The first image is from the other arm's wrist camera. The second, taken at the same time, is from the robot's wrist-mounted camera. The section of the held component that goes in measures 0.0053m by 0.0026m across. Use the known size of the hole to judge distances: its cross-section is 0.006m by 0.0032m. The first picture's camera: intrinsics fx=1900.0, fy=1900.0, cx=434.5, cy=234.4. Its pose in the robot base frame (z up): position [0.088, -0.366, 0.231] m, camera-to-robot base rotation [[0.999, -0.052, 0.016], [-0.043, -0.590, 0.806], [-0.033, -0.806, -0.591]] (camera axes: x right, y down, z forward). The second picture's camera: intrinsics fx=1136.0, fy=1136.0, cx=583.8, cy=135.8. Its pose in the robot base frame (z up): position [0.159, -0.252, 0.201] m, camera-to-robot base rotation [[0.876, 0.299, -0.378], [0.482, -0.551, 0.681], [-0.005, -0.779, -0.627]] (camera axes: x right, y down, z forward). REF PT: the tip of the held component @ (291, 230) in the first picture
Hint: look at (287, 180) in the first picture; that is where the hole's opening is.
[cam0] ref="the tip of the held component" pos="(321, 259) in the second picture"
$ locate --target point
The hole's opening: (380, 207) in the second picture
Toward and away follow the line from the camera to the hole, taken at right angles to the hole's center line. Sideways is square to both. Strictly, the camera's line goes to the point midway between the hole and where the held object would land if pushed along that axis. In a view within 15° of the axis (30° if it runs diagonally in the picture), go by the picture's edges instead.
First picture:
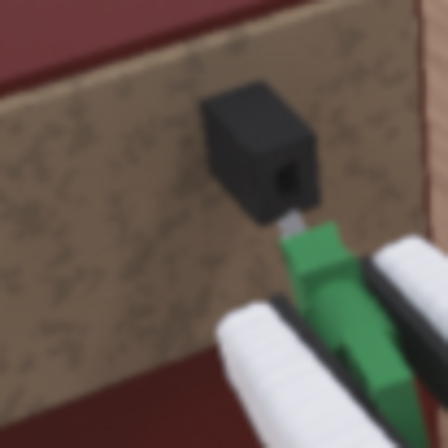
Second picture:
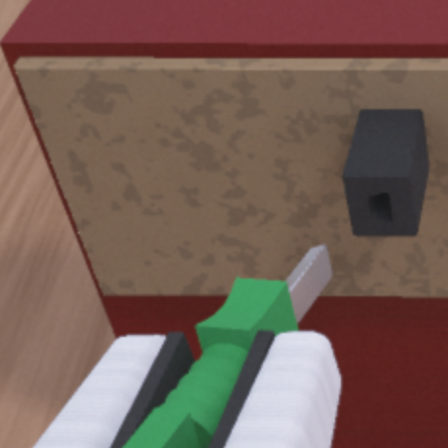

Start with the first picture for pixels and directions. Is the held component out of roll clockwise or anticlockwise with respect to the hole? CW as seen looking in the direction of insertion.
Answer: Anticlockwise
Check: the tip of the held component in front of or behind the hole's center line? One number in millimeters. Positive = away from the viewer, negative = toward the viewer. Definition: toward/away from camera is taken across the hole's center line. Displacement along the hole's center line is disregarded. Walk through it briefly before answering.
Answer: The first picture: tip at (291, 230), hole at (287, 180)
The second picture: tip at (321, 259), hole at (380, 207)
Let g be the gap along the axis, d the offset away from the first picture's camera, and s the offset to the right in the first picture
s ≈ -4.1 mm
In the first picture it looks 4.8 mm out along the axis: 0.66 g + 0.75 d + 0.01 s = 4.8
In the second picture it looks -6.2 mm across the axis (right is positive): 0.72 d + 0.7 s = -6.2
Solving: g = 12.6 mm, d = -4.6 mm
Answer: -4.6
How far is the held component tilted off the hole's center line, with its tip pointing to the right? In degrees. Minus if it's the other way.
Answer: 5
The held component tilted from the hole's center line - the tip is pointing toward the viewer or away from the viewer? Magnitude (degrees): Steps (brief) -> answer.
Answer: Tip at (291, 230)
30 mm back along its center line: (353, 337)
If it were straight, that would be at (409, 359)
The difference has a component of 47.2 px toward the viewer
At about 6.04 px/mm, that's 47.2 / 6.04 = 7.8 mm
Its back end leans asin(7.8 / 30) = 15° that way, so its tip points away from the viewer
Answer: Away, 15°
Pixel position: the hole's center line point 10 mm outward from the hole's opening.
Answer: (322, 217)
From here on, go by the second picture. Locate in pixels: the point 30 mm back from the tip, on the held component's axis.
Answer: (210, 405)
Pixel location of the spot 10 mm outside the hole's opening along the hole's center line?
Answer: (369, 255)
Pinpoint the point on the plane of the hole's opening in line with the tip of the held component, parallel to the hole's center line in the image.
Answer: (338, 196)
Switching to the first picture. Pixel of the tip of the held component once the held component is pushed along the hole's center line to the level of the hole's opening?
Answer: (246, 182)
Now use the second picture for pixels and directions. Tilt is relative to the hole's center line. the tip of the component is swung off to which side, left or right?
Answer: right
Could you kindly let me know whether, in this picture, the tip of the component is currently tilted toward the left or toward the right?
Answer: The tip is tilted toward the right.
